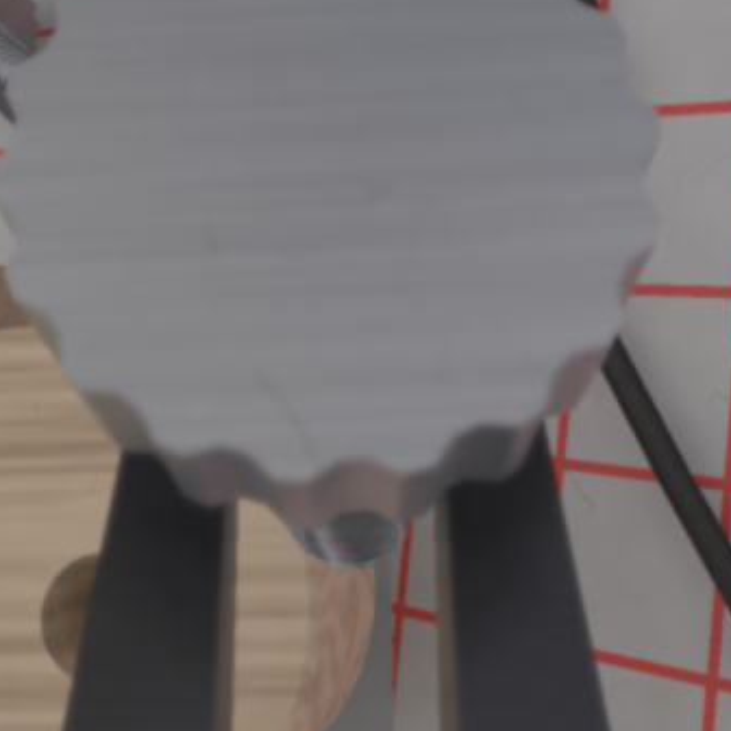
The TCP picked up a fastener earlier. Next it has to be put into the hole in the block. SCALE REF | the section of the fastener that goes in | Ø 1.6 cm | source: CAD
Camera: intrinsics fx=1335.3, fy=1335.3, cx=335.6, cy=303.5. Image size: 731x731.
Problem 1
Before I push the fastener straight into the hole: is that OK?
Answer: Not yet. Tilt the fastener's tail end 5° left and 11° down in the image, pivoting on its leading end. Shift the fastener 34.4 mm left and 14.3 mm down in the image. Then push it straight in.
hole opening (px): (104, 618)
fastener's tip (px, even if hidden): (348, 505)
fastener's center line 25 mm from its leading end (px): (345, 453)
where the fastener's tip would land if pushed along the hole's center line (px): (361, 508)
